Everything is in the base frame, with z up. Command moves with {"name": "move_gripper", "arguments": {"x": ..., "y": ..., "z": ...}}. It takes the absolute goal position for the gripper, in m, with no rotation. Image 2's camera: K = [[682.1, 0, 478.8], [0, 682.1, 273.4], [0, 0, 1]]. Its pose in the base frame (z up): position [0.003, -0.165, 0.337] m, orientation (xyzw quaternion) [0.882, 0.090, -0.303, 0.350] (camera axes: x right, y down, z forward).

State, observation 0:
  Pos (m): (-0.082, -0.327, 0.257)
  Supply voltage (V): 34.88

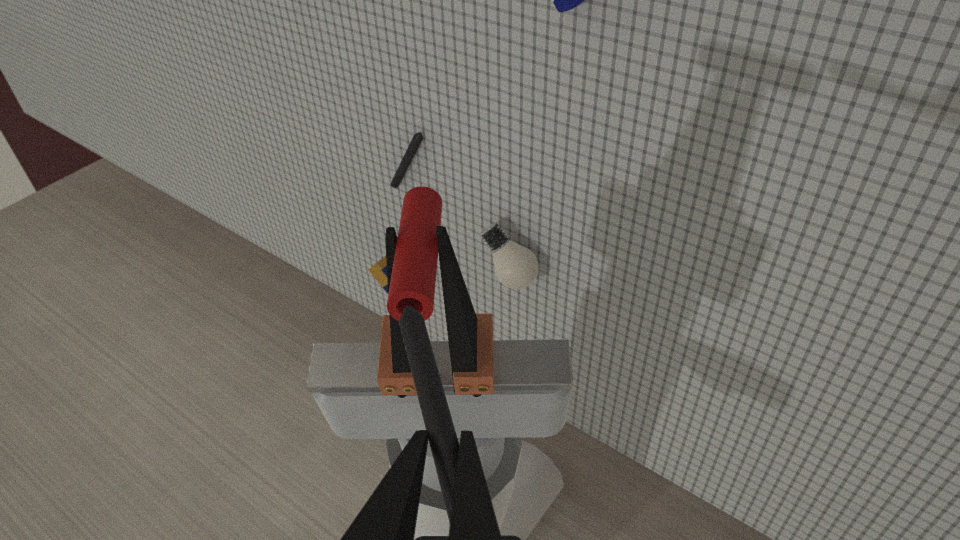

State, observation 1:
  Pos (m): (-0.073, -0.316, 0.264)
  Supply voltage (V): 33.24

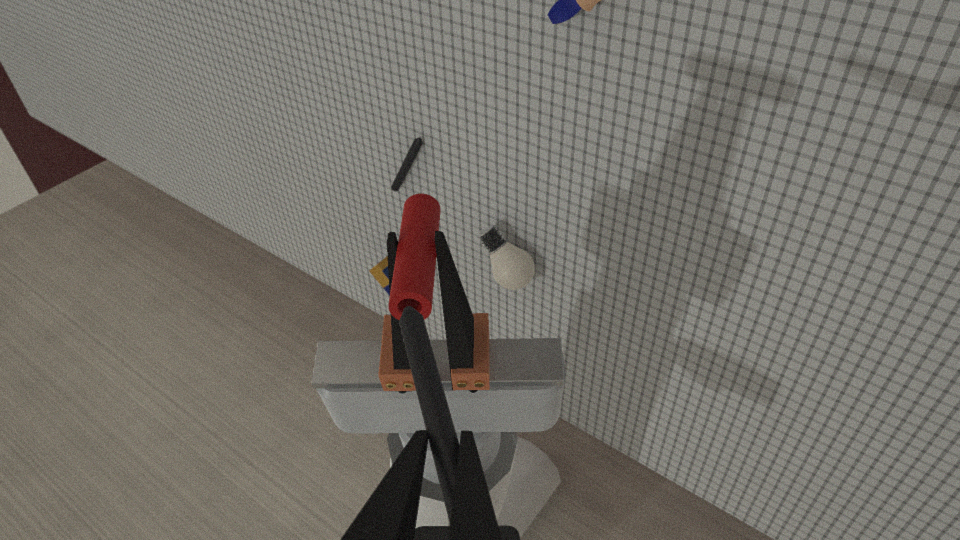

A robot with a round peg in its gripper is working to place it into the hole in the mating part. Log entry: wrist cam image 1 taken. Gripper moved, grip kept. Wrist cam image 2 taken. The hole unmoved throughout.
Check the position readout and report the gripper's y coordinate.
-0.316
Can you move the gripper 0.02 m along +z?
{"name": "move_gripper", "arguments": {"x": -0.073, "y": -0.316, "z": 0.284}}
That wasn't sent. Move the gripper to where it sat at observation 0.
{"name": "move_gripper", "arguments": {"x": -0.082, "y": -0.327, "z": 0.257}}
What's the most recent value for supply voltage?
33.24 V
